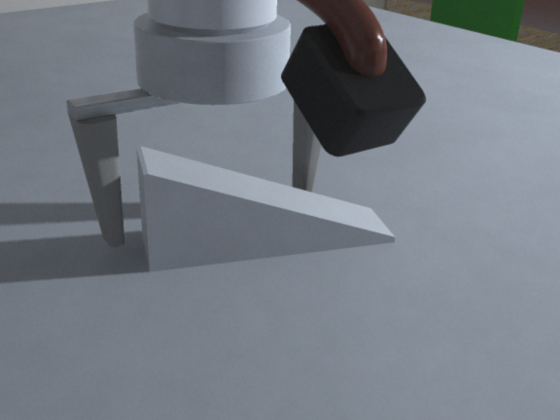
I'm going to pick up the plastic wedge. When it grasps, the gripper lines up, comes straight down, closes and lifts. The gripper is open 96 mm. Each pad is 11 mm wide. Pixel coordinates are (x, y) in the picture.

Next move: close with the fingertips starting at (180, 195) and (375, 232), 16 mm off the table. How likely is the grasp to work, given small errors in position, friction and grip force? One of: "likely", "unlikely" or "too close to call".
too close to call
